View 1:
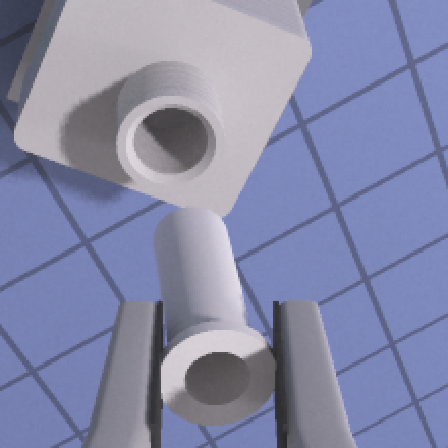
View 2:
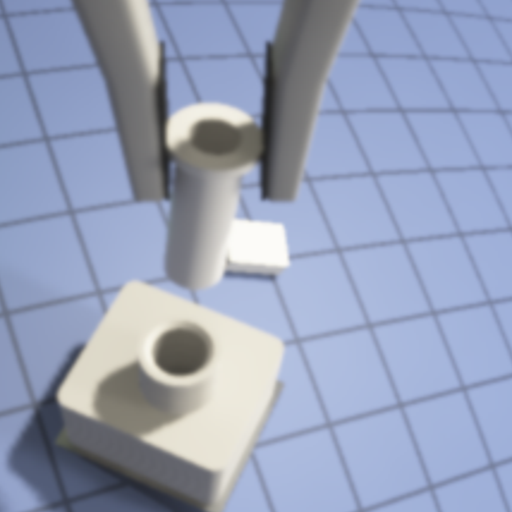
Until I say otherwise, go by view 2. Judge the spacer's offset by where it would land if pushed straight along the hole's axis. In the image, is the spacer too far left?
No
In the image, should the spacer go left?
Yes
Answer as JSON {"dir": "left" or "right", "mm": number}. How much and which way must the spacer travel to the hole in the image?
{"dir": "left", "mm": 2}
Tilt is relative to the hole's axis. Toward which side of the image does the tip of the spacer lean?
Left
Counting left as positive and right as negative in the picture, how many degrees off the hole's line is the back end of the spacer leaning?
-3.4°
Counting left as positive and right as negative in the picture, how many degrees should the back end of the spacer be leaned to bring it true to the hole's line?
3.4°
